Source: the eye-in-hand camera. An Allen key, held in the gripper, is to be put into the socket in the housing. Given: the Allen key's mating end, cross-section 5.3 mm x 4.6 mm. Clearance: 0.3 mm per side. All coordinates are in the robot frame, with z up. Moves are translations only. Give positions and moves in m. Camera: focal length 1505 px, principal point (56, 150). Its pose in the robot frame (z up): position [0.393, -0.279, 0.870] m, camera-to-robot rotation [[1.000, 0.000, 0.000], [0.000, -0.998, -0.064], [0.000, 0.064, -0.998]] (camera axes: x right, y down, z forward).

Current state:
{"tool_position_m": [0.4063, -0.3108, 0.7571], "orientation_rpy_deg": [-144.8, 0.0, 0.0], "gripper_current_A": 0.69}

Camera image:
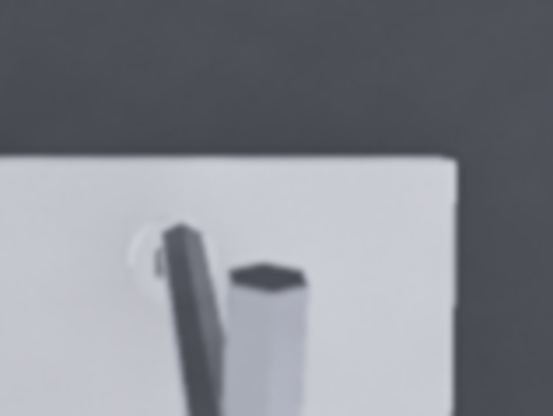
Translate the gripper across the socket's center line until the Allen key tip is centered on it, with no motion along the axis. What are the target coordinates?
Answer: [0.4066, -0.3148, 0.7571]
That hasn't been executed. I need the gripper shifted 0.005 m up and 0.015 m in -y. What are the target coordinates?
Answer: [0.4063, -0.3258, 0.7621]
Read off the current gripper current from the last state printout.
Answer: 0.69 A
